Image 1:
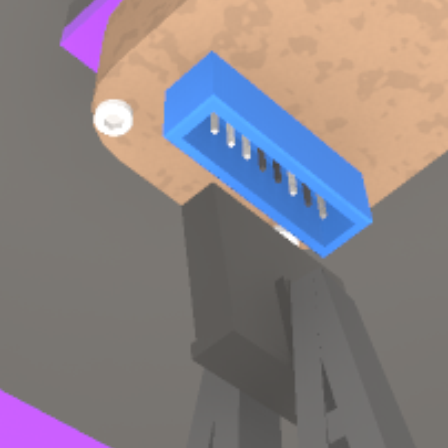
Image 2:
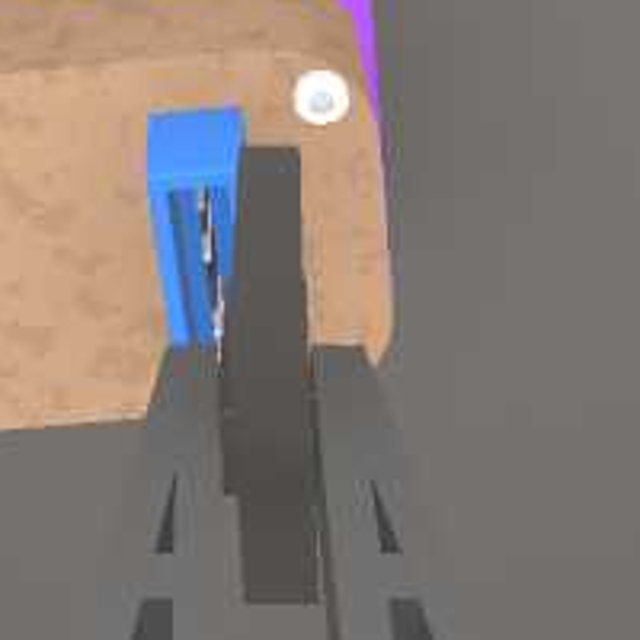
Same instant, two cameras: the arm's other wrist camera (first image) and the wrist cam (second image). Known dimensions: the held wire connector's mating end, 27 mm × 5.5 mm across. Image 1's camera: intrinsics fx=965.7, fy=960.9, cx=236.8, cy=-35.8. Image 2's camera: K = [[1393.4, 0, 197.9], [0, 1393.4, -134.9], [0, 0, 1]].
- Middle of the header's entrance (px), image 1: (271, 182)
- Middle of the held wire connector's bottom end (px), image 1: (264, 243)
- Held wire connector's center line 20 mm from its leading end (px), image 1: (291, 369)
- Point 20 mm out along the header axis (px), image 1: (283, 297)
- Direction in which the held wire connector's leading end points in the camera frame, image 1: [-0.13, -0.48, 0.87]
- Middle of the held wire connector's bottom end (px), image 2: (275, 273)
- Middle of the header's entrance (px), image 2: (212, 305)
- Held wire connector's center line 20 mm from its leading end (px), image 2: (274, 419)
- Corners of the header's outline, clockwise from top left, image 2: (165, 190), (227, 184), (256, 413), (198, 417)
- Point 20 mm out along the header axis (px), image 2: (213, 467)
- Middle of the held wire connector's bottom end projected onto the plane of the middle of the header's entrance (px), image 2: (274, 256)
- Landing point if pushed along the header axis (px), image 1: (263, 229)

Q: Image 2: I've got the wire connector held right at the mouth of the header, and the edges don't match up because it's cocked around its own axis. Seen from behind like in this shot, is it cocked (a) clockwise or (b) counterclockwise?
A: a

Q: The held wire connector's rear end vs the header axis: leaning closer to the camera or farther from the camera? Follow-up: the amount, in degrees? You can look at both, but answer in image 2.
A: Closer, 5 degrees

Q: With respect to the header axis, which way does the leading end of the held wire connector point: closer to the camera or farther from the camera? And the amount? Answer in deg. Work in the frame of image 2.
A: Farther, 5 degrees

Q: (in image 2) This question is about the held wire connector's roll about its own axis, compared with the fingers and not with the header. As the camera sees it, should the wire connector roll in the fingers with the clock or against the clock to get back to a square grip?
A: with the clock

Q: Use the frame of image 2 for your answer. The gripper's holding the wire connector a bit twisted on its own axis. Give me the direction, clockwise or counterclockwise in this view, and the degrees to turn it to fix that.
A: Clockwise, 3°

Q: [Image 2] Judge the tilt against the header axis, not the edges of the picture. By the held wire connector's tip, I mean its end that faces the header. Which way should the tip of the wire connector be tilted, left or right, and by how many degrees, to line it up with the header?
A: Left, 3 degrees

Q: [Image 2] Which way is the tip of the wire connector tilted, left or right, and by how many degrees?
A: Right, 3 degrees

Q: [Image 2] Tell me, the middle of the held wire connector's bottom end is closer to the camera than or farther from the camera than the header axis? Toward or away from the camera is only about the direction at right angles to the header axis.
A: Closer

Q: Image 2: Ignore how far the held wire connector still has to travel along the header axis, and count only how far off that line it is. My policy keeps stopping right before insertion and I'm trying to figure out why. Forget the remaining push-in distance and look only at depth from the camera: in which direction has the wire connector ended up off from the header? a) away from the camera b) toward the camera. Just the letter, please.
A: b

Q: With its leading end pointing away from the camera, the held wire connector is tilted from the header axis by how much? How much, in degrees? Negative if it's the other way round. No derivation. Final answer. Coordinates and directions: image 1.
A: -2

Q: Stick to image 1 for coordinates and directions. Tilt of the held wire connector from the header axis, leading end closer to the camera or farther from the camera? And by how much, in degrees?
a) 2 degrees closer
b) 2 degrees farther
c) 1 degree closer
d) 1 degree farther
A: a
